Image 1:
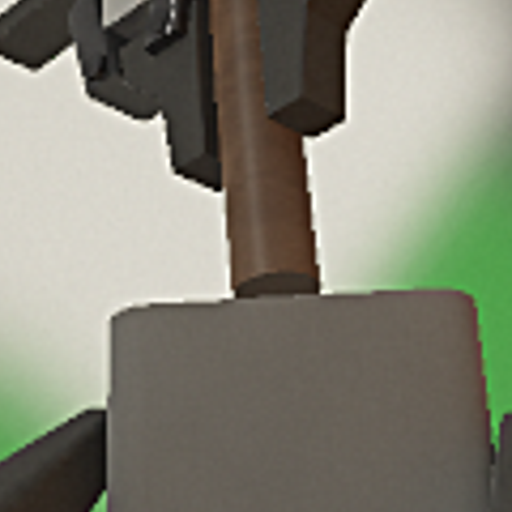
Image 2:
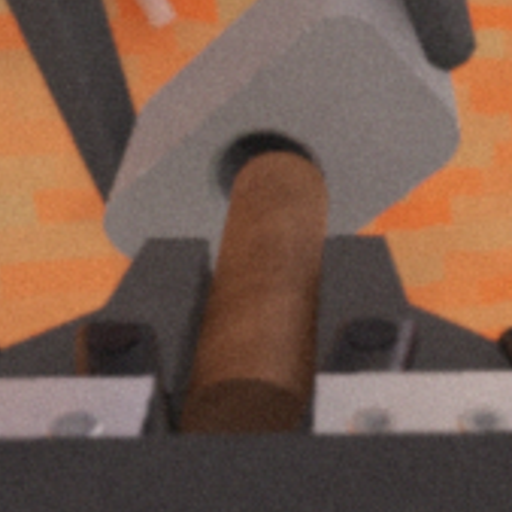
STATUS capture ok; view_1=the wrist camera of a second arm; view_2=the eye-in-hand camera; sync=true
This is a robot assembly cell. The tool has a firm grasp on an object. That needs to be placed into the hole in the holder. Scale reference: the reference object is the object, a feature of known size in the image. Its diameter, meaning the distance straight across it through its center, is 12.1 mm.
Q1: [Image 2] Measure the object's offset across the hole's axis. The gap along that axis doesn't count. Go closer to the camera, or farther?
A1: Farther.

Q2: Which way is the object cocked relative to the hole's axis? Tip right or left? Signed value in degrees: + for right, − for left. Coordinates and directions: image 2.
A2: +1

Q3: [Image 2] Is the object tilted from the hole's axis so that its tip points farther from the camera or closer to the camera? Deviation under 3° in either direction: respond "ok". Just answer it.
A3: farther

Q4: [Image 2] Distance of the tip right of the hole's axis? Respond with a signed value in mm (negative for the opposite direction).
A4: +2.0

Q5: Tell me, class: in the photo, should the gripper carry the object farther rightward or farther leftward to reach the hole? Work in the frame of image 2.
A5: It should carry it farther leftward.
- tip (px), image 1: [276, 291]
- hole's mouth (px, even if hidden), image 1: [301, 337]
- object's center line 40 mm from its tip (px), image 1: [253, 47]
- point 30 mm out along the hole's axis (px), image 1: [293, 148]
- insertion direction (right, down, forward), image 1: [0.14, 0.89, -0.43]
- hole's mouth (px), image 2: [266, 182]
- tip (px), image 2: [280, 197]
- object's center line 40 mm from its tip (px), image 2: [255, 378]
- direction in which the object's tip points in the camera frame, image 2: [0.00, -0.52, 0.85]
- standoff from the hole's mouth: 7.1 mm
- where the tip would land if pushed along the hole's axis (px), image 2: [283, 169]
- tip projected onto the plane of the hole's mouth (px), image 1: [278, 339]
